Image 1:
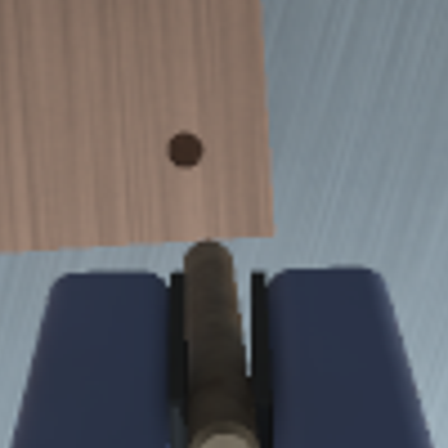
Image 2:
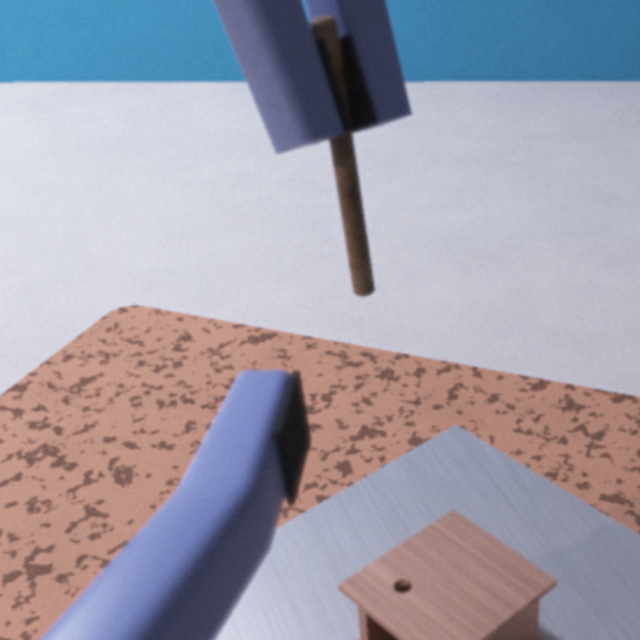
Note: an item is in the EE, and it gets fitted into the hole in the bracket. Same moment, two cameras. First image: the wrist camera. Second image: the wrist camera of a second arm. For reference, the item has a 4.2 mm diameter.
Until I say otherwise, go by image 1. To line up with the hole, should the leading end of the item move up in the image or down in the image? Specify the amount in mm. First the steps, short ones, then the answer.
Leading end at (207, 263), hole at (185, 150)
Gap along the axis ≈ 76.9 mm
Pushed straight in, it lands at (209, 178)
Its miss has a component of 28.2 px down in the image
Scale that way ≈ 8.22 px/mm
Offset = 28.2 / 8.22 = 3.4 mm
Final answer: 3.4 mm up
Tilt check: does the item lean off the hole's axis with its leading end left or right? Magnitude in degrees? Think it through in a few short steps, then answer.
Leading end at (207, 263)
30 mm back along its center line: (217, 369)
If it were straight, that would be at (206, 324)
The difference has a component of 10.7 px right
At about 14.99 px/mm, that's 10.7 / 14.99 = 0.7 mm
Its back end leans asin(0.7 / 30) = 1° that way, so its leading end points left
Final answer: 1° left
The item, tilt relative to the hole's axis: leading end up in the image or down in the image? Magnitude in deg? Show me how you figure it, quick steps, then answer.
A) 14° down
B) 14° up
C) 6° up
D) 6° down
Leading end at (207, 263)
30 mm back along its center line: (217, 369)
If it were straight, that would be at (206, 324)
The difference has a component of 45.9 px down in the image
At about 14.76 px/mm, that's 45.9 / 14.76 = 3.1 mm
Its back end leans asin(3.1 / 30) = 6° that way, so its leading end points up in the image
Final answer: C
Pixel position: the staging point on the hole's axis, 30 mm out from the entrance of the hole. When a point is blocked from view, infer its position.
(181, 171)
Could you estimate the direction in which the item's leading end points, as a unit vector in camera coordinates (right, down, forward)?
[0.00, -0.30, 0.96]
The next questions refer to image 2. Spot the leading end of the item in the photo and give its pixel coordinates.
(364, 293)
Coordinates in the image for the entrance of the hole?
(402, 586)
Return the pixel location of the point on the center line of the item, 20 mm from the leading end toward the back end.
(348, 188)
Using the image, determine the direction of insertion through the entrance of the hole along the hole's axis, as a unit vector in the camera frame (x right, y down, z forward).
[-0.02, 0.81, 0.59]
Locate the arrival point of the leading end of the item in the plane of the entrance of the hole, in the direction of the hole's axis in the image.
(383, 584)
